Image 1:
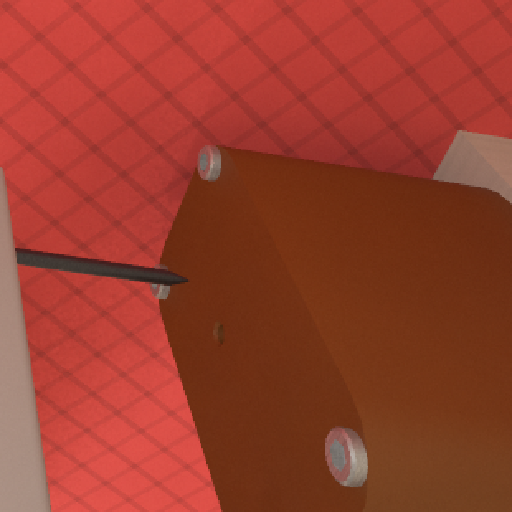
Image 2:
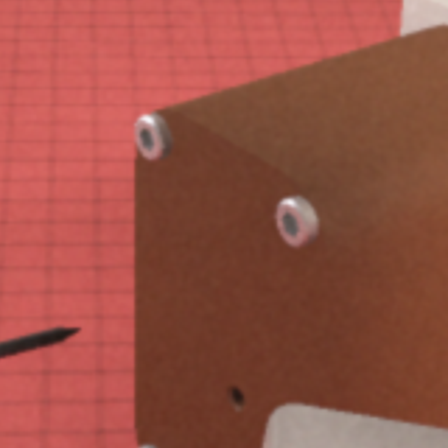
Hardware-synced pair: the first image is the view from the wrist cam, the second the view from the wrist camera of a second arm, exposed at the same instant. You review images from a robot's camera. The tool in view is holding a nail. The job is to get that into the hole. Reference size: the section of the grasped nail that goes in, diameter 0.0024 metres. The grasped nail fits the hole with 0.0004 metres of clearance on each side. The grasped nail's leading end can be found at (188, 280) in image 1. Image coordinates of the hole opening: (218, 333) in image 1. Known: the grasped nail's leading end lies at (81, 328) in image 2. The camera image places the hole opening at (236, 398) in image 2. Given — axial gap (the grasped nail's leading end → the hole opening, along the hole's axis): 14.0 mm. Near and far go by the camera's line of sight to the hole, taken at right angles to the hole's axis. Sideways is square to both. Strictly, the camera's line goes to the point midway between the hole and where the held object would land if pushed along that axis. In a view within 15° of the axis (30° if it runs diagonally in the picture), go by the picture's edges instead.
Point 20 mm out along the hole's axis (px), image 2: (124, 446)
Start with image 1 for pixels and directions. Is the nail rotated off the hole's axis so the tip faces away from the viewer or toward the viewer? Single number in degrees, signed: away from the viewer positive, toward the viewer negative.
5
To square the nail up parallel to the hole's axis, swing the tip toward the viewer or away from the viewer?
Toward
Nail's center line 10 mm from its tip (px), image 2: (20, 344)
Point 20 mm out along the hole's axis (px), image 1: (109, 318)
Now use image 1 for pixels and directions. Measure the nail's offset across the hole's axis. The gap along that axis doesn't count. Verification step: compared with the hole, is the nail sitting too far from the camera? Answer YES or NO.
NO
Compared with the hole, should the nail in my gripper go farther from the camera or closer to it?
It should go farther from the camera.
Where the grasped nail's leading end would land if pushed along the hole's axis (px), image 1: (272, 293)
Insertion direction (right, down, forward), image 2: [0.75, -0.30, 0.59]
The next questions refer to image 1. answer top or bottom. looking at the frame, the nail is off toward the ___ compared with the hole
top
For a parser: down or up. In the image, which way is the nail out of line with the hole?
up
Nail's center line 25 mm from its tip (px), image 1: (39, 259)
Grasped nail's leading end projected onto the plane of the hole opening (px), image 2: (158, 299)
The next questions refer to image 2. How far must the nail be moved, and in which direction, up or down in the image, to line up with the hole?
18 mm down
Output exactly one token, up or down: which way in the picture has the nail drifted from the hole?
up
